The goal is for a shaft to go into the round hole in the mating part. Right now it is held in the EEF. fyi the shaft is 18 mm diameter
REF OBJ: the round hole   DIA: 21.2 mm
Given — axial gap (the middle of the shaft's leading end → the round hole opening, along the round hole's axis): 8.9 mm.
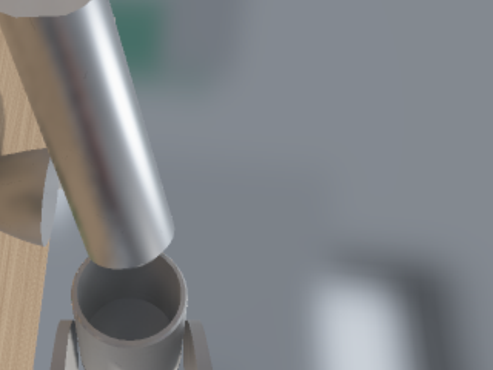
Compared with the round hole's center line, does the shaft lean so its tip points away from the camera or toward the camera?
Toward

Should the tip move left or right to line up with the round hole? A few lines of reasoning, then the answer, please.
Tip at [132, 244], round hole at [128, 288]
Gap along the axis ≈ 8.9 mm
Pushed straight in, it lands at [132, 270]
Its miss has a component of 4.5 px right
Scale that way ≈ 4.83 px/mm
Offset = 4.5 / 4.83 = 0.9 mm
Answer: Left

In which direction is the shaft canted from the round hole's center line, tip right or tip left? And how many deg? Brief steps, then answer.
Tip at [132, 244]
30 mm back along its center line: [87, 109]
If it were straight, that would be at [130, 126]
The difference has a component of 44.8 px left
At about 5.95 px/mm, that's 44.8 / 5.95 = 7.5 mm
Its tail end leans asin(7.5 / 30) = 14° that way, so its tip points right
Answer: Right, 14°

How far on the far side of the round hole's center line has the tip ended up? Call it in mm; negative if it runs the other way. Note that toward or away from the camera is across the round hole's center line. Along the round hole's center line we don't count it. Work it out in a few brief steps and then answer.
Tip at [132, 244], round hole at [128, 288]
Gap along the axis ≈ 8.9 mm
Pushed straight in, it lands at [132, 270]
Its miss has a component of 18.5 px away from the camera
Scale that way ≈ 4.29 px/mm
Offset = 18.5 / 4.29 = 4.3 mm
Answer: 4.3

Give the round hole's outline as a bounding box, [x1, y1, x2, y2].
[77, 246, 181, 340]

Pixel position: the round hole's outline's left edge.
[77, 288]

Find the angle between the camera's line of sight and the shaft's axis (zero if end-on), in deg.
53°
